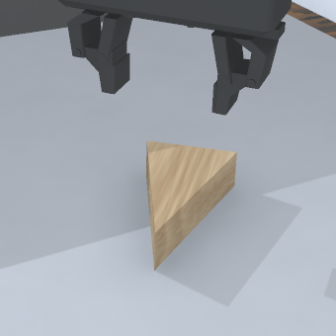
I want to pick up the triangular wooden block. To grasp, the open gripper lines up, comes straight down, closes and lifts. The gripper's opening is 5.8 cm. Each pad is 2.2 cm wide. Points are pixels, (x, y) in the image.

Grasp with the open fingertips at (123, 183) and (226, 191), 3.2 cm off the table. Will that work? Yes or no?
No
